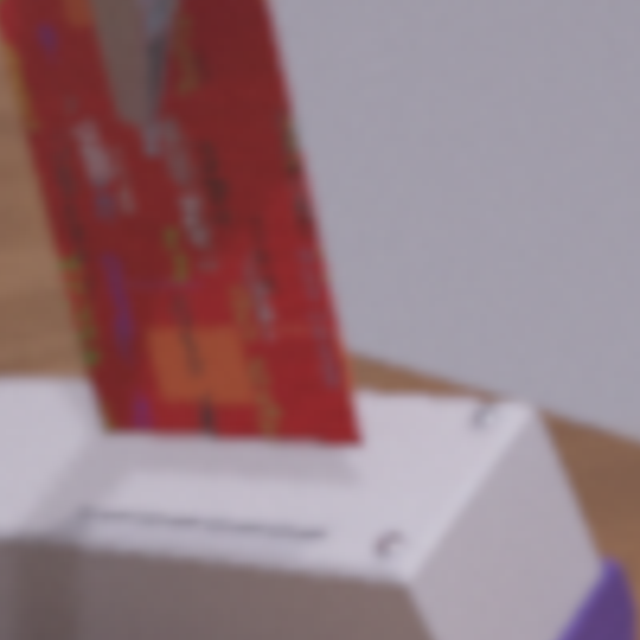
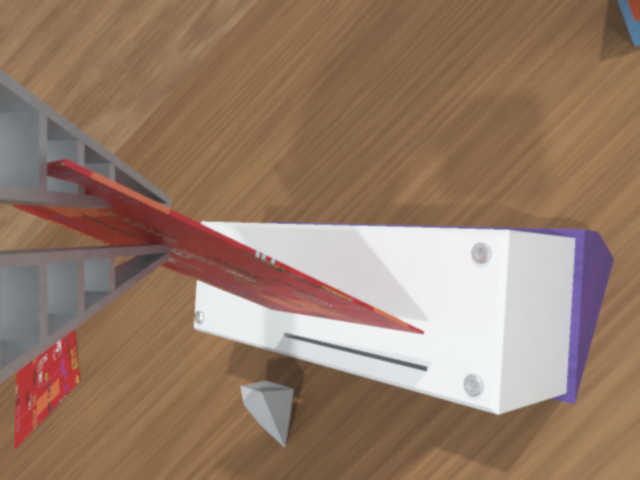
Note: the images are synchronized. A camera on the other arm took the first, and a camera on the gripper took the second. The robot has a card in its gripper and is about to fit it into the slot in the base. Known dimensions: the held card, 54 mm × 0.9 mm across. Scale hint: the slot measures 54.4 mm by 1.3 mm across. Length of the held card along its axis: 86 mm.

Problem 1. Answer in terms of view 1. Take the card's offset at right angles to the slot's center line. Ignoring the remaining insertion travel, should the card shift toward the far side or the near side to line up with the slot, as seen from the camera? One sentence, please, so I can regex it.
It should shift toward the near side.
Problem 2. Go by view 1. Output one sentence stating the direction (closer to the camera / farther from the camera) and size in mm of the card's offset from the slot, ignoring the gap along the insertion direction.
The card is 1.6 mm farther from the camera.
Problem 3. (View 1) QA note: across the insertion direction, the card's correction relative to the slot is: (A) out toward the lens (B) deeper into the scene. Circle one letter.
A
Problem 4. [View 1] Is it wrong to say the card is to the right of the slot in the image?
No
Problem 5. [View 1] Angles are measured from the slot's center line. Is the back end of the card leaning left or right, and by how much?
Right, 14.6°
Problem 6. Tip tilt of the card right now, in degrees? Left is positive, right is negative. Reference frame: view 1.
+14.6°
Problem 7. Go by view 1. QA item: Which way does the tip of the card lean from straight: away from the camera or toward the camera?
The tip leans 11.6° toward the camera.
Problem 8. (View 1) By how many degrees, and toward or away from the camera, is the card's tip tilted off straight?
11.6 degrees, toward the camera.
